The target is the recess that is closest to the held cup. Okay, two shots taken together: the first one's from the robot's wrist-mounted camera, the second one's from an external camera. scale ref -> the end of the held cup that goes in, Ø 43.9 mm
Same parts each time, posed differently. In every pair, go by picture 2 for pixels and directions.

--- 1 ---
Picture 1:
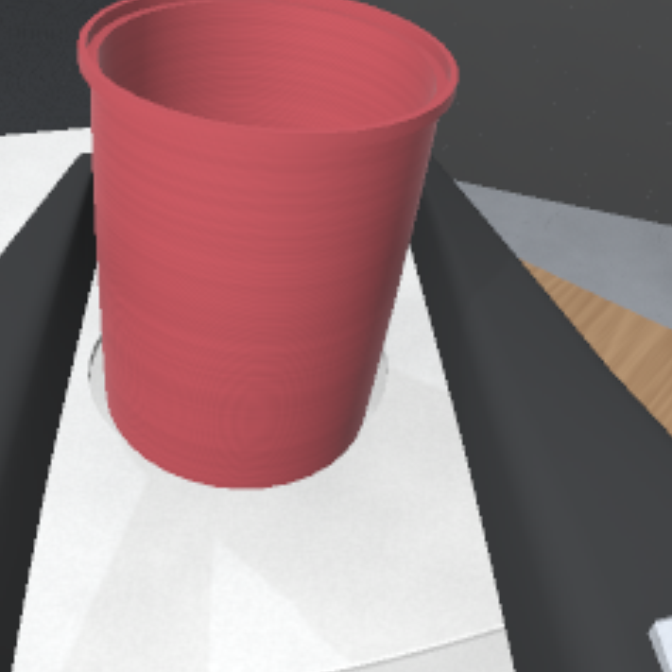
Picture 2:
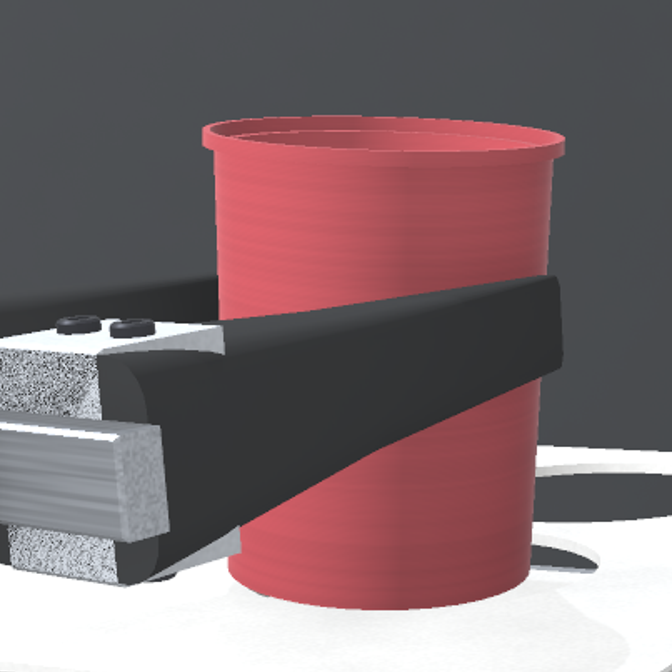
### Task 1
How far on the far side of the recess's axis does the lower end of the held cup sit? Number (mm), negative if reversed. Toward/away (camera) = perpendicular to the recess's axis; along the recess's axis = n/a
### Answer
-6.9
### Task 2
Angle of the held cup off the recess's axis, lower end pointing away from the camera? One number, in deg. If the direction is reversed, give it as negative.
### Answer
4
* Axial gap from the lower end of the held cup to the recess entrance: 2.1 mm

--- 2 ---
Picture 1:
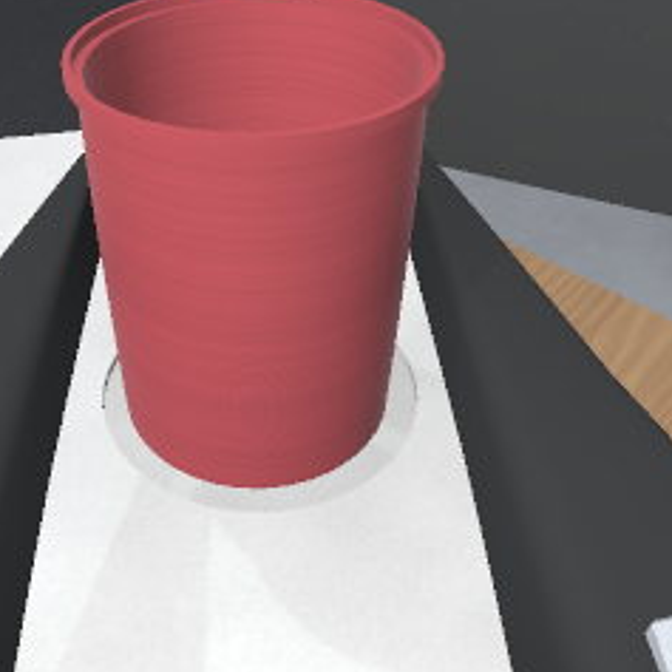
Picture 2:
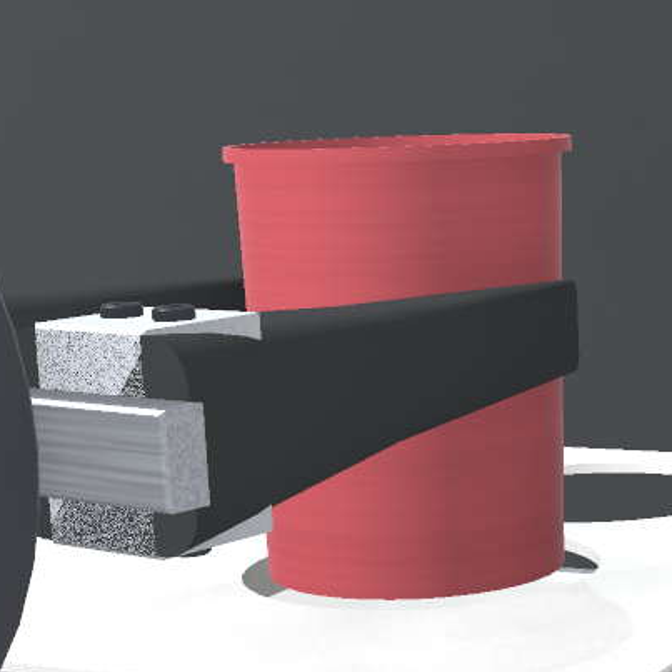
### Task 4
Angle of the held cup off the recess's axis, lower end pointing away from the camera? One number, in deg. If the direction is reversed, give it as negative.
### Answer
0
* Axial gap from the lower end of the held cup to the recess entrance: 0.3 mm

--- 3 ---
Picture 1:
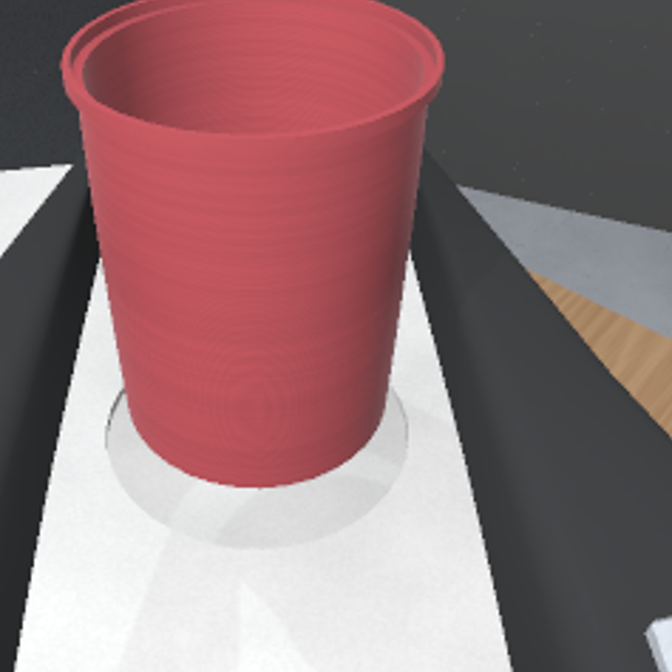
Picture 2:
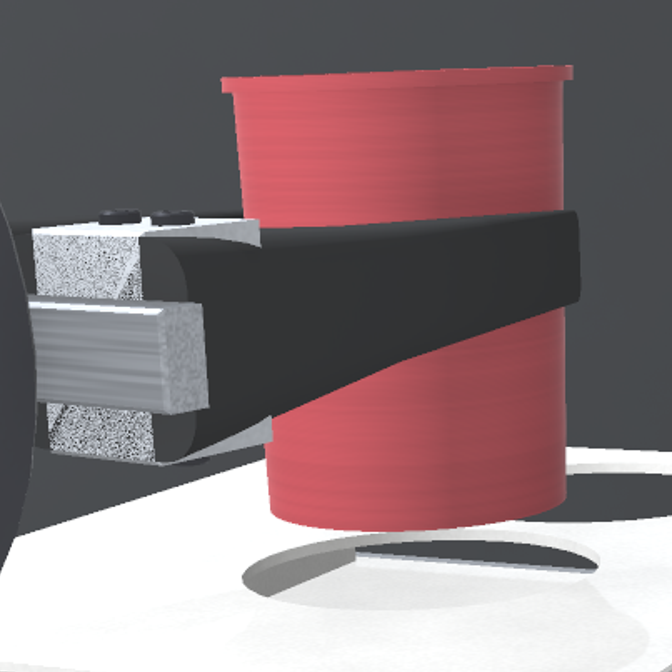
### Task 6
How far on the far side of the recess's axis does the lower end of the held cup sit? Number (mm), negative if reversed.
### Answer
0.0
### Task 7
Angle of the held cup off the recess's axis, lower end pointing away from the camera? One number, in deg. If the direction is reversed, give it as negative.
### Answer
0
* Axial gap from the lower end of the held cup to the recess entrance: 10.0 mm
